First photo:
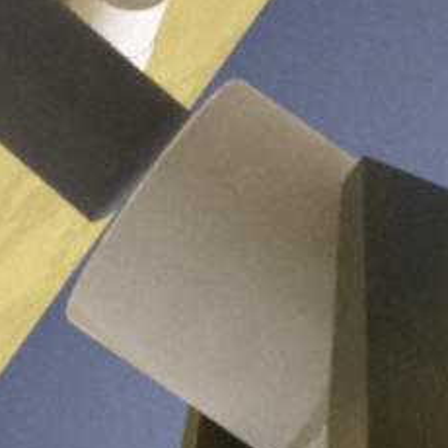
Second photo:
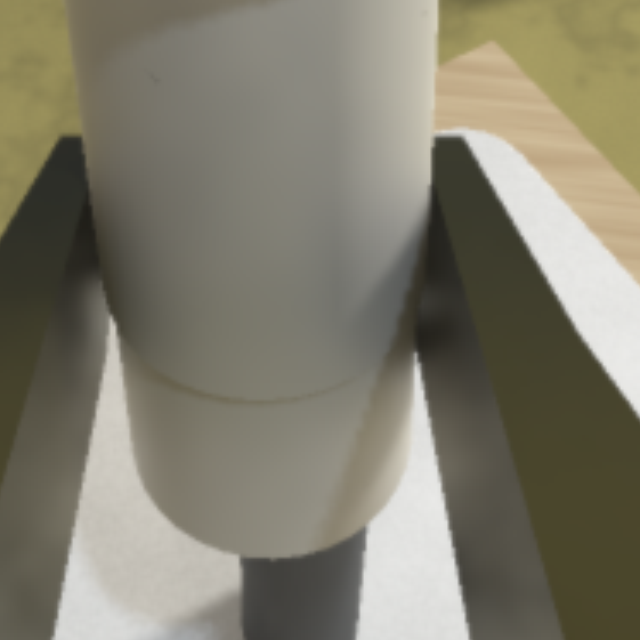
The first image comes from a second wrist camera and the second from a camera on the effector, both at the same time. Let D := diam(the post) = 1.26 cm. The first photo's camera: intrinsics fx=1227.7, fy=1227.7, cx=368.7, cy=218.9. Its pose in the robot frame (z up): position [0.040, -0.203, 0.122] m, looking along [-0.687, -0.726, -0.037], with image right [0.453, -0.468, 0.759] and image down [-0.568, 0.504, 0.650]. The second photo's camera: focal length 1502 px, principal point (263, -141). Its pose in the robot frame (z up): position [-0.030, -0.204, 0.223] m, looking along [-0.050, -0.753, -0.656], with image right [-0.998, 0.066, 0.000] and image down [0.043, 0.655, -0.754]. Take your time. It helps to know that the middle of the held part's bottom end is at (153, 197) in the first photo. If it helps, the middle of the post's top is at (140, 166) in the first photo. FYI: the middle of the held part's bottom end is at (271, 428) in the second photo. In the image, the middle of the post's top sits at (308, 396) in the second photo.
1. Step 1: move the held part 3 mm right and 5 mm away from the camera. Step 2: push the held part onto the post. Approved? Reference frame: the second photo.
Not yet. Swing the held part's back end 2° right and 7° toward the camera, pivoting on its leading end. Then make that move, and guide it straight on.
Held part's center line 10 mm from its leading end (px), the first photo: (256, 268)
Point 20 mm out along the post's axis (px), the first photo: (319, 320)
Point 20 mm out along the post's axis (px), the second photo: (313, 265)
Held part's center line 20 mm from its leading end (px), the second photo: (264, 267)
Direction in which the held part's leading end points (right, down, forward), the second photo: [0.03, 0.83, 0.56]
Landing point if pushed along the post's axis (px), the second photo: (271, 449)
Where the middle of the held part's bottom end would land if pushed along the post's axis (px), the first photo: (119, 167)
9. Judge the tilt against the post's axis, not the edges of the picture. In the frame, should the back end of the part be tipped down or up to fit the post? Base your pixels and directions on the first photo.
down
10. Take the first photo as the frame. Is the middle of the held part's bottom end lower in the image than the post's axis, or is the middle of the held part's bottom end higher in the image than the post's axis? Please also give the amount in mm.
Lower, 1 mm
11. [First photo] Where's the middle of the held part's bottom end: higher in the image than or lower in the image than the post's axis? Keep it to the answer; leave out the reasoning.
Lower
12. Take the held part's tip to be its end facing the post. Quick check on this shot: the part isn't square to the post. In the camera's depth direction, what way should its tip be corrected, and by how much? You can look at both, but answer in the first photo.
Away from the camera, 4°
